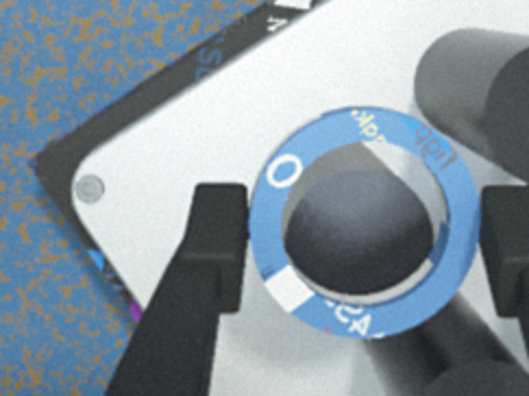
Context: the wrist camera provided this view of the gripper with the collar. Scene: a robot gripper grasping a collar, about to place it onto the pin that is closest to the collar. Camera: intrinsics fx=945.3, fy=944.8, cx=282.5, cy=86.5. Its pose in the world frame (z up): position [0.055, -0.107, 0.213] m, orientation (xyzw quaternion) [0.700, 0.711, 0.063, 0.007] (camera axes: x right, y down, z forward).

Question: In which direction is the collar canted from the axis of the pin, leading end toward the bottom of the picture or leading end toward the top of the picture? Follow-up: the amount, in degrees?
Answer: up, 1 degree

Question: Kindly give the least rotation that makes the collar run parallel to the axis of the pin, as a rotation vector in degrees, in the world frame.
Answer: [0, -1, 0]

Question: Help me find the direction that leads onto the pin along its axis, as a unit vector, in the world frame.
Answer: [0.00, 0.00, -1.00]

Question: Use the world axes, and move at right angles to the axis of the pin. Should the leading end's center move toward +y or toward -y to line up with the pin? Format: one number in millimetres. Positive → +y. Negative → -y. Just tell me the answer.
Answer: 0.4

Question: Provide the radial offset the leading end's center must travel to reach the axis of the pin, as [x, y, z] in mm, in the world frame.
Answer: [4.8, 0.4, 0.0]

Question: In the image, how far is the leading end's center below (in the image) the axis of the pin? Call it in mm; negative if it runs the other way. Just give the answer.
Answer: -4.8

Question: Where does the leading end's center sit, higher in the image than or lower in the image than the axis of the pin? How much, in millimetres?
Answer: higher, 4.8 mm
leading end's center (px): (360, 216)
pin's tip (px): (359, 244)
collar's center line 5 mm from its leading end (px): (365, 224)
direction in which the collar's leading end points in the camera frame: [-0.08, -0.11, 0.99]
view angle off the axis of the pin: 18 degrees
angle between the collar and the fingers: 21 degrees
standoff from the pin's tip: 2.0 mm
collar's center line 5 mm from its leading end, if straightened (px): (365, 224)
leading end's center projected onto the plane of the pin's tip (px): (358, 213)
